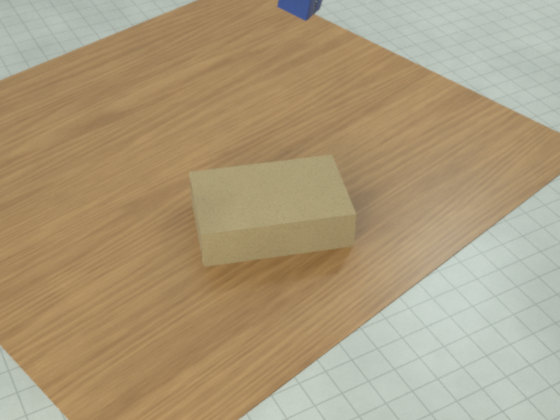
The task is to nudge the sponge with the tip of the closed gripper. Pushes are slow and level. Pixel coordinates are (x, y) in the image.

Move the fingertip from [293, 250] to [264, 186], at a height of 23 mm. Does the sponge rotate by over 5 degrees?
No.
